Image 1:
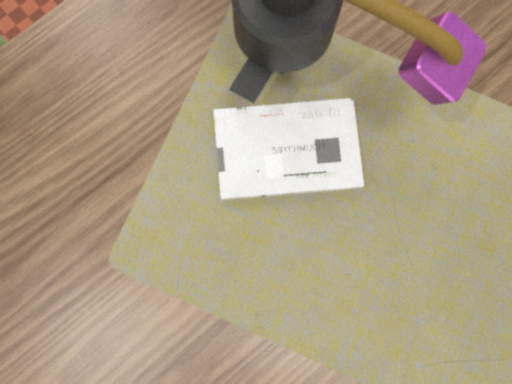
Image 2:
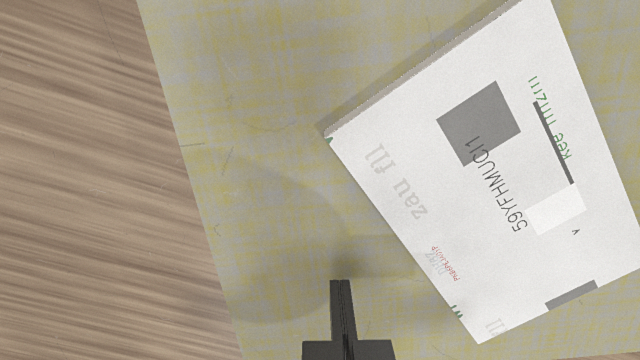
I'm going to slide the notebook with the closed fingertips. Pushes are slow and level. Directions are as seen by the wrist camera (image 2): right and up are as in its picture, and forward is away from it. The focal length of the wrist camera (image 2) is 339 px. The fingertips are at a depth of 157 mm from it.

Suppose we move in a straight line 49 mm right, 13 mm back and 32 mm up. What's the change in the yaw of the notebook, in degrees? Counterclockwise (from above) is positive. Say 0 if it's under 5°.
0
